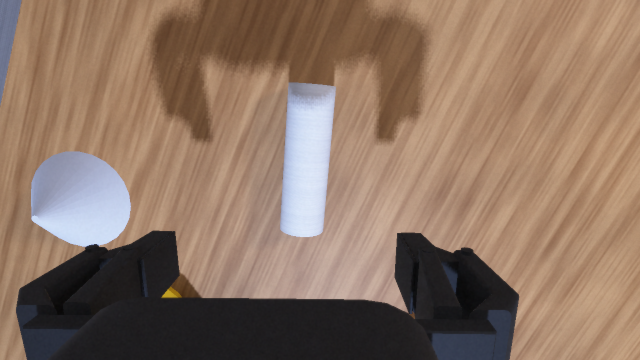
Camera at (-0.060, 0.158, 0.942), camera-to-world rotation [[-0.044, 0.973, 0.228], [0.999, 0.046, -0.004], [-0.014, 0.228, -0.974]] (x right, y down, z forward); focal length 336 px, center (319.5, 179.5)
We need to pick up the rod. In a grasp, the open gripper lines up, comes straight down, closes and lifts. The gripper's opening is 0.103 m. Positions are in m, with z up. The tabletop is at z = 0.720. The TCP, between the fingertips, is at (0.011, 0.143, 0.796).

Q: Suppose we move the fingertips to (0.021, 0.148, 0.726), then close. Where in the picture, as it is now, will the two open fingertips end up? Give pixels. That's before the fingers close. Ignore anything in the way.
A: (228, 222) and (379, 223)

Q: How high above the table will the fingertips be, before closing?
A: 0.006 m

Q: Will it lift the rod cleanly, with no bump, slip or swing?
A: Yes.

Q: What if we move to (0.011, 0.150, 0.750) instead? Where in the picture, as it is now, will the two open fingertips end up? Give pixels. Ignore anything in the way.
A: (220, 220) and (390, 221)

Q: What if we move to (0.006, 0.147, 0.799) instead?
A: (182, 247) and (407, 249)

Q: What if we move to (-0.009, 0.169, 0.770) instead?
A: (244, 200) and (437, 201)

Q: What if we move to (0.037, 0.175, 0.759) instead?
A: (259, 269) and (432, 270)

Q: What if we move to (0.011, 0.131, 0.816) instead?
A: (125, 274) and (374, 276)

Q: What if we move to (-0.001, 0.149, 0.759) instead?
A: (213, 206) and (394, 207)
